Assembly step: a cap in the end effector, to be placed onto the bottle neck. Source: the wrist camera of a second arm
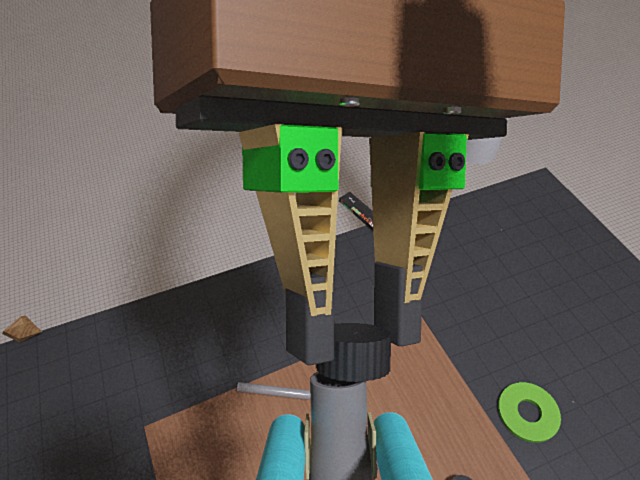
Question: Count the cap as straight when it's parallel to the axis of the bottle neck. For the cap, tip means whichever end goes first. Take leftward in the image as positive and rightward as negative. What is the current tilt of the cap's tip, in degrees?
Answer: 2°
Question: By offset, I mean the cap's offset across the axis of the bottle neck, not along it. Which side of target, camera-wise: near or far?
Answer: Far.
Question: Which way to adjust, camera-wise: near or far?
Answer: Near.
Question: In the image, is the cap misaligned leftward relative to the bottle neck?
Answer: No
